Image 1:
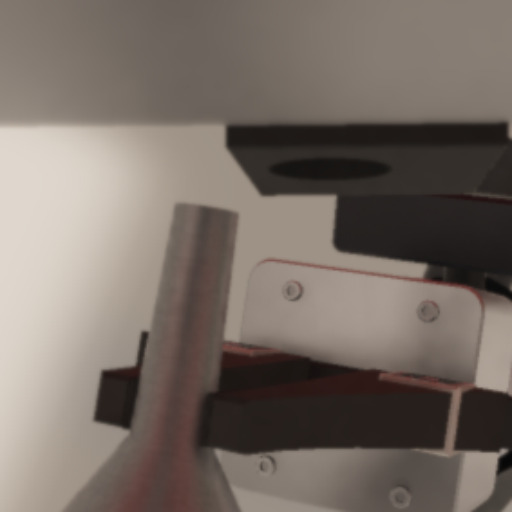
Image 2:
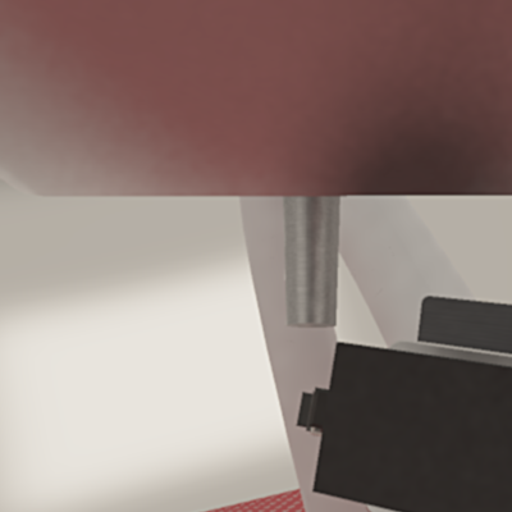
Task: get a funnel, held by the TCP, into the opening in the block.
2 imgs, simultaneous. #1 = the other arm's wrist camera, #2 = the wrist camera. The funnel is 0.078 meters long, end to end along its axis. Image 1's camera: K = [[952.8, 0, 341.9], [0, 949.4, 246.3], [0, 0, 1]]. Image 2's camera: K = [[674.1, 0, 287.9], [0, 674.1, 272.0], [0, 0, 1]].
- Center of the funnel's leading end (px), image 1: (207, 208)
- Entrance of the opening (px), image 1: (330, 169)
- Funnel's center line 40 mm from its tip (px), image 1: (167, 459)
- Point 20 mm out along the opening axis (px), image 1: (330, 312)
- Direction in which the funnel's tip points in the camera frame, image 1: [0.15, -0.99, 0.05]
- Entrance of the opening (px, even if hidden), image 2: (422, 361)
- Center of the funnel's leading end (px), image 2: (311, 325)
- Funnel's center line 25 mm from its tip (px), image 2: (311, 206)
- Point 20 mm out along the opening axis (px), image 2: (434, 271)
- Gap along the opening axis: 0.003 m
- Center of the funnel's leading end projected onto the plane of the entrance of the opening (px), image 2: (309, 338)
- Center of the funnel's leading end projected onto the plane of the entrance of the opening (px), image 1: (207, 191)
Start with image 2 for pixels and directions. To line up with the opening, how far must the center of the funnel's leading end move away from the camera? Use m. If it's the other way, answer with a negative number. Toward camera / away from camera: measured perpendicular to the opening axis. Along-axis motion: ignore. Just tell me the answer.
+0.012
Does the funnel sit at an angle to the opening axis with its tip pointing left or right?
Right
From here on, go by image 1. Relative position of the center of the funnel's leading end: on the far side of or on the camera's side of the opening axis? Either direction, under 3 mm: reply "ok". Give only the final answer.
Far side
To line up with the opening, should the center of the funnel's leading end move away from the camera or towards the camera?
Towards
